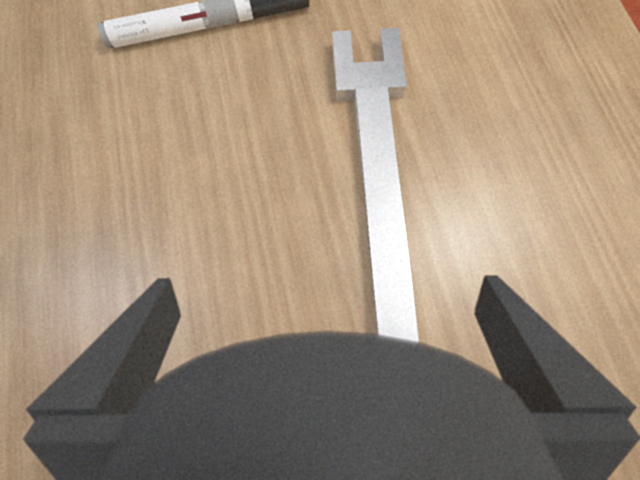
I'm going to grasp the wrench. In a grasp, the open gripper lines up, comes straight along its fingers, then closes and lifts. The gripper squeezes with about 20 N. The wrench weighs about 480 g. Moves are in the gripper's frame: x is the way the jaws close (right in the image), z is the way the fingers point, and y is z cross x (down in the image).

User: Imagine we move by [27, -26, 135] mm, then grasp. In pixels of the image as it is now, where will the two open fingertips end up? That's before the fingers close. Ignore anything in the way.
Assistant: [285, 104] and [455, 101]

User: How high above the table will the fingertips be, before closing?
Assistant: 23 mm

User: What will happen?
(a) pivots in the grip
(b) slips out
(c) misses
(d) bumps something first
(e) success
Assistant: c

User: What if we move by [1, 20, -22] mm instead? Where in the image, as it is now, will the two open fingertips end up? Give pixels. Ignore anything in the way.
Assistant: [171, 393] and [493, 391]

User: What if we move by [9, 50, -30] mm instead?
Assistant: [208, 470] and [505, 470]

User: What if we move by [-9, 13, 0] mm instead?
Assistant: [158, 323] and [444, 321]

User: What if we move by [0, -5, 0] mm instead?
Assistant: [172, 284] and [482, 281]
